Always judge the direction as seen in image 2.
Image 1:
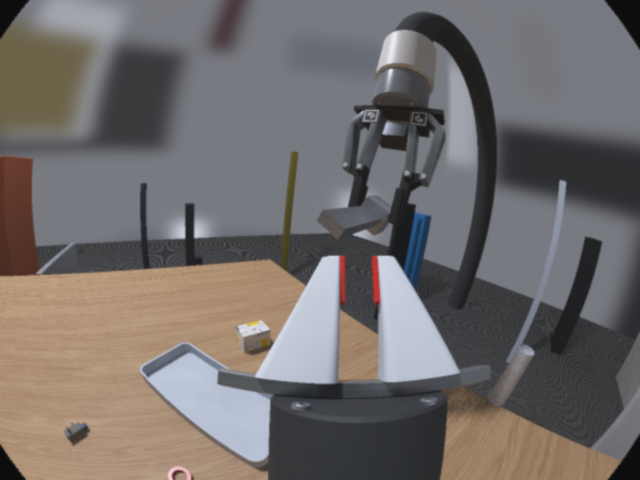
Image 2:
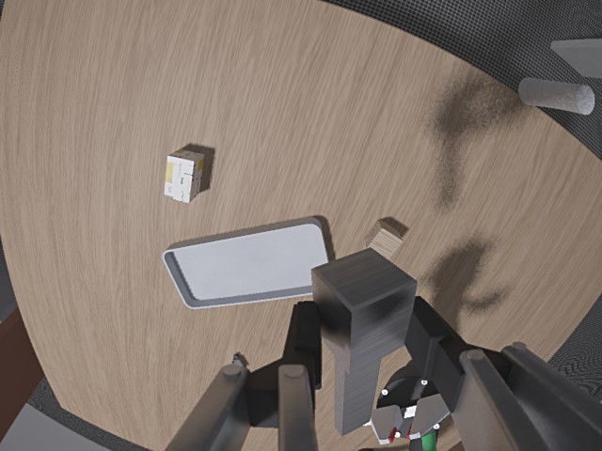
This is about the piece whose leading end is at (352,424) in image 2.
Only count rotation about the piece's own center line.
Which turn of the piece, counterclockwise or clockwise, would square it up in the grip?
Clockwise
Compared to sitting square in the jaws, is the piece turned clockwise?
No
